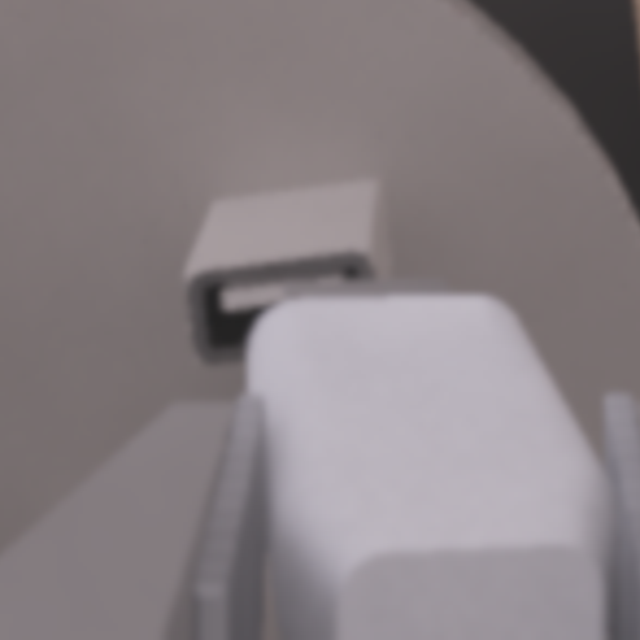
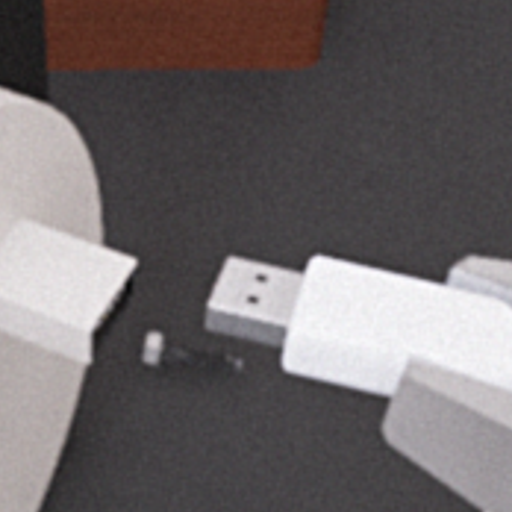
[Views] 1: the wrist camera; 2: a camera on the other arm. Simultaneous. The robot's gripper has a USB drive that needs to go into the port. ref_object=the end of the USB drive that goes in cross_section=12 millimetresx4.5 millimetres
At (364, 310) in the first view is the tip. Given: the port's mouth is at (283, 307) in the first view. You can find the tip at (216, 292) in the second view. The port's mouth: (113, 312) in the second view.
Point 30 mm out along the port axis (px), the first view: (242, 476)
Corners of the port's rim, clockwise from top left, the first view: (200, 285), (358, 264), (366, 329), (208, 350)
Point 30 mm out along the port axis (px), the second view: (306, 385)
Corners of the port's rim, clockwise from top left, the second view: (133, 271), (132, 296), (93, 354), (93, 329)
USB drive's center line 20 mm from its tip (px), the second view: (353, 325)
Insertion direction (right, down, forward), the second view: [-0.91, -0.37, 0.18]
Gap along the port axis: 1.27 cm
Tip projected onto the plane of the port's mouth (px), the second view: (136, 262)
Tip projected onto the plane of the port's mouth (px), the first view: (371, 253)

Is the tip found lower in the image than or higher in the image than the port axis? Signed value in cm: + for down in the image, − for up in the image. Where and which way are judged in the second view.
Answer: -0.79

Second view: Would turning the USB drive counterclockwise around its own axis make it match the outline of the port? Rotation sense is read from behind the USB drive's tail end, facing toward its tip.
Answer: Yes

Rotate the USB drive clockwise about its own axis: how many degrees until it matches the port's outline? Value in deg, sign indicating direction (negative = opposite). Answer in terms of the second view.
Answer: -9

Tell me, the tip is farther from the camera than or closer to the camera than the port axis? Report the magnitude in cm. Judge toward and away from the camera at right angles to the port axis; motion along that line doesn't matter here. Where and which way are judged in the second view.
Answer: 0.23 cm farther

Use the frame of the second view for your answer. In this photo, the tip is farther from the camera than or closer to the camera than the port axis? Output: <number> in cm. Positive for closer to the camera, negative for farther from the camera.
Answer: -0.23

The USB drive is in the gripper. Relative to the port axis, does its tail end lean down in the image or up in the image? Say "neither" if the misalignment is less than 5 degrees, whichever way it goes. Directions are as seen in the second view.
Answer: Up

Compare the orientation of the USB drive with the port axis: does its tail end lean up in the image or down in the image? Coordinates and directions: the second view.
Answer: Up

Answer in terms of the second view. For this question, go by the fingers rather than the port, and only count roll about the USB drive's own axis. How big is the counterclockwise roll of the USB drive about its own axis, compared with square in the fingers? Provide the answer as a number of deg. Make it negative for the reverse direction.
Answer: -2

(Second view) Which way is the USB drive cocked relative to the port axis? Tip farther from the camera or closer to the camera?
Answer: Closer
